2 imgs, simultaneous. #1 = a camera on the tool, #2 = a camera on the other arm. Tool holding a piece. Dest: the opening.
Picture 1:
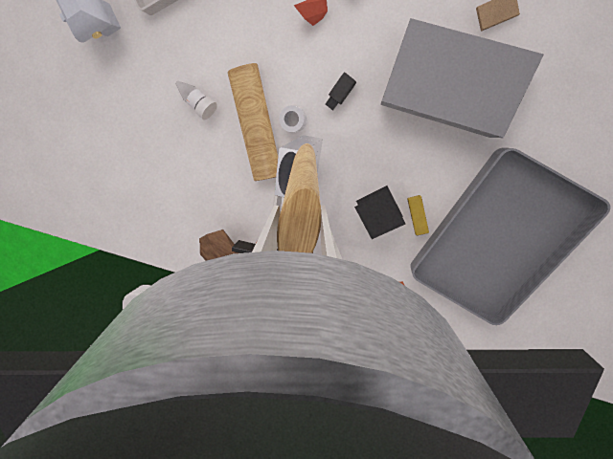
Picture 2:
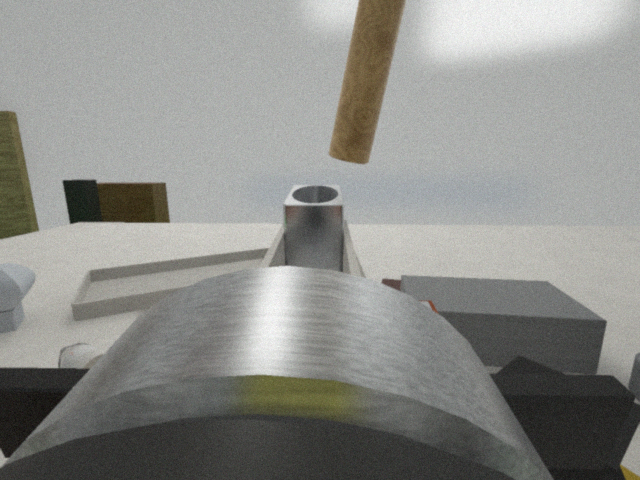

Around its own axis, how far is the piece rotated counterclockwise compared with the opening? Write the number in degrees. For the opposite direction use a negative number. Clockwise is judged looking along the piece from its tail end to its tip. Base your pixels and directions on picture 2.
-2

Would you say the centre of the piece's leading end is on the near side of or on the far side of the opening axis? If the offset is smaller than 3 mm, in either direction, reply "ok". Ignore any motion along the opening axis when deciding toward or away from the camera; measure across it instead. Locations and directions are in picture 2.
far side

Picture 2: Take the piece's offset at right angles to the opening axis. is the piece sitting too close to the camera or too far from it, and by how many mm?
too far from the camera, 12.7 mm

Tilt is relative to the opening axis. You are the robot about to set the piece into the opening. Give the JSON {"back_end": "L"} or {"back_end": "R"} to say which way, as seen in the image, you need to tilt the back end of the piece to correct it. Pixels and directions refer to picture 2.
{"back_end": "L"}

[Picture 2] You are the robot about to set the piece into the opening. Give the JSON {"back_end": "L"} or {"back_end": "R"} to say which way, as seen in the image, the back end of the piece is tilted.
{"back_end": "R"}

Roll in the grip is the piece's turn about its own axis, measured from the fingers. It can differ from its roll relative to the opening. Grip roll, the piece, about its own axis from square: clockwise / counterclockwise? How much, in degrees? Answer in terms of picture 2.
11° clockwise

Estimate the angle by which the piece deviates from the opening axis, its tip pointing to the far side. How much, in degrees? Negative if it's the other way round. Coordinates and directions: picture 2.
-2

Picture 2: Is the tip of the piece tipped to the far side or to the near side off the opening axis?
near side
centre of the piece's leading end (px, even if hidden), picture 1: [303, 167]
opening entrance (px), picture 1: [289, 174]
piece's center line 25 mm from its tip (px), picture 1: [303, 173]
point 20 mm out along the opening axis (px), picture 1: [283, 179]
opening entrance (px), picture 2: [315, 193]
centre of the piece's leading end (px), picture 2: [347, 159]
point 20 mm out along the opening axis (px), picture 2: [315, 148]
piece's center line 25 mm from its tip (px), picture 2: [359, 105]
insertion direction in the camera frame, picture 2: [0.00, 0.95, 0.33]
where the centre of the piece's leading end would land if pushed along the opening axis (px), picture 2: [347, 188]
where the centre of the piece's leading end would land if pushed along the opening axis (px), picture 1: [307, 164]
